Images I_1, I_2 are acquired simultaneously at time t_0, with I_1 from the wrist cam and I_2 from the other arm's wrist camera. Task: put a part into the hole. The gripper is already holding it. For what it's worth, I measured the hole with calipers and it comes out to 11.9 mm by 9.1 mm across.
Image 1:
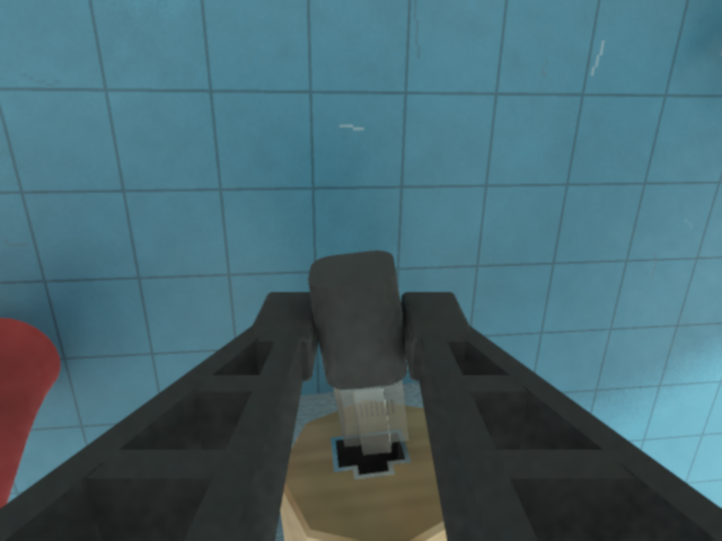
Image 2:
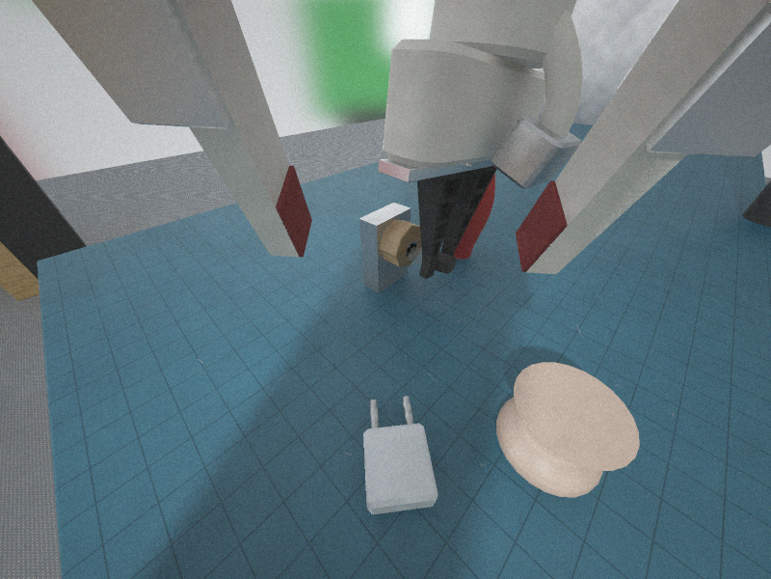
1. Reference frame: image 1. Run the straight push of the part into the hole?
Not yet. Tilt the part's tail end 4.8° right and 5.0° farther from the camera, pivoting on its tip. Twist it 7.1° counterclockwise, as seen from its tail end. Move the part 1 mm left and 3 mm closer to the camera. Then guide it straight in.
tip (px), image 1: [376, 430]
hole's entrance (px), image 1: [369, 449]
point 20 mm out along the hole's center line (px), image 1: [365, 355]
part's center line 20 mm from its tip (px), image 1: [363, 343]
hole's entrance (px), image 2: [411, 249]
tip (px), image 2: [411, 253]
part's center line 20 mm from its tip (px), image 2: [434, 260]
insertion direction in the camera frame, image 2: [-0.75, -0.42, 0.52]
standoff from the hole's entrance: 2 mm
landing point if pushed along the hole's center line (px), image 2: [410, 253]
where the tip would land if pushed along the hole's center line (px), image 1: [376, 438]
